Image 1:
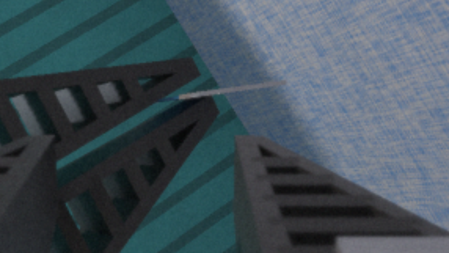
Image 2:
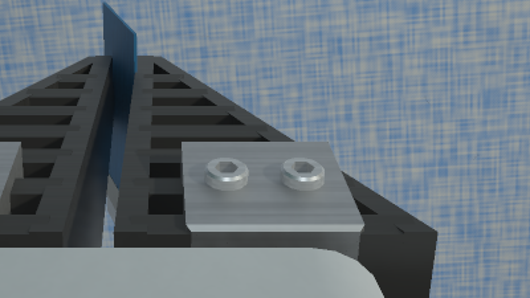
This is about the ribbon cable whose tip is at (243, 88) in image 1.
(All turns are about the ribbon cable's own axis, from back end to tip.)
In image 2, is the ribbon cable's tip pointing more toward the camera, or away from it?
Away
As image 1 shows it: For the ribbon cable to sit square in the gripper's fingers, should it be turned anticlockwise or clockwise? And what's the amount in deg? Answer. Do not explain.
Anticlockwise, 20.3°
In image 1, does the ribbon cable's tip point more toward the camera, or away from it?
Toward
